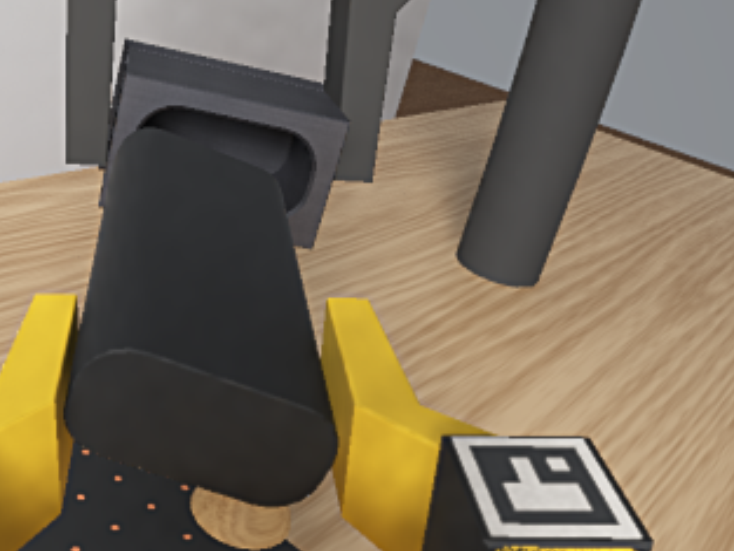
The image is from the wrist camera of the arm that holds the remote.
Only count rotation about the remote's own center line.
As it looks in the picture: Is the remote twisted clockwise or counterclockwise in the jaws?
Clockwise
